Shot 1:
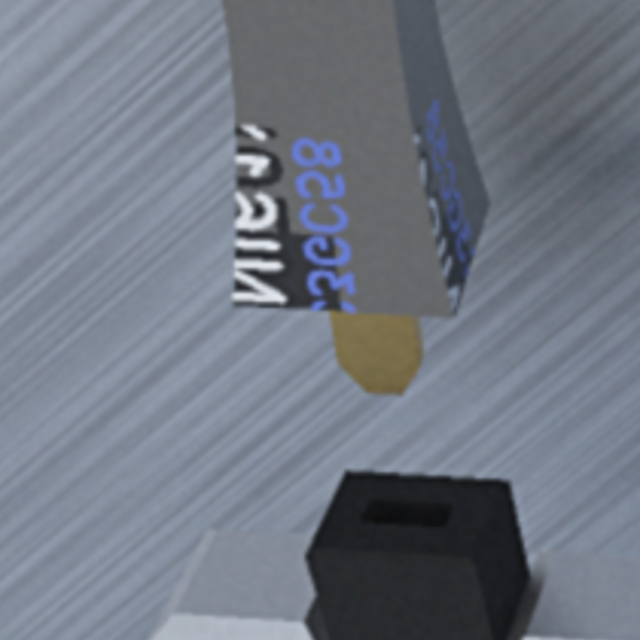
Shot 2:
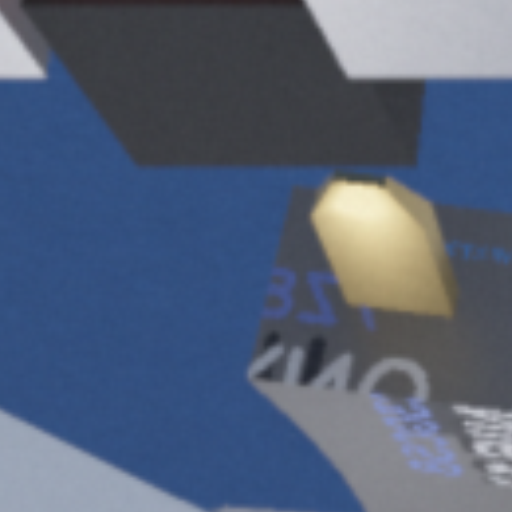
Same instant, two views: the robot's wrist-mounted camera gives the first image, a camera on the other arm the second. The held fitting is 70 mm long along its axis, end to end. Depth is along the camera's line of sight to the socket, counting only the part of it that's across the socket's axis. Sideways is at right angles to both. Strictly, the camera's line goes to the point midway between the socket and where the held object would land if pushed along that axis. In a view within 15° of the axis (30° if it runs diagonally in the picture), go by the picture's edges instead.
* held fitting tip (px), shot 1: (385, 390)
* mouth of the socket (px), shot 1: (407, 513)
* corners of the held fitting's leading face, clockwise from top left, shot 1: (368, 386), (404, 388), (402, 395), (366, 393)
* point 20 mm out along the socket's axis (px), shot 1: (348, 287)
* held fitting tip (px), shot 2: (359, 179)
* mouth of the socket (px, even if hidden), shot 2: (290, 89)
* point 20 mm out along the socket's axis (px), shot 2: (414, 299)
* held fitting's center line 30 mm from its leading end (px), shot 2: (458, 444)
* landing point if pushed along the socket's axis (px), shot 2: (293, 64)
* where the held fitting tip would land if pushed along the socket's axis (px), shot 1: (413, 500)

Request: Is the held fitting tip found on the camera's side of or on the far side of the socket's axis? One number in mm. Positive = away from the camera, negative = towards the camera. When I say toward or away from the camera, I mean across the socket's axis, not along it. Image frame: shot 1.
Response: 1.0

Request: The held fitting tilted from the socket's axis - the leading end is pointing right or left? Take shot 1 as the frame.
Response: left

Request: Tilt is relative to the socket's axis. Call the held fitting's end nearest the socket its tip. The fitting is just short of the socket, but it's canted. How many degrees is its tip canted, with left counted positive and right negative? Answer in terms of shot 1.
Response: +4°

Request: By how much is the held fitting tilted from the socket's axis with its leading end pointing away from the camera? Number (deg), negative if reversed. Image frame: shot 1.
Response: 3
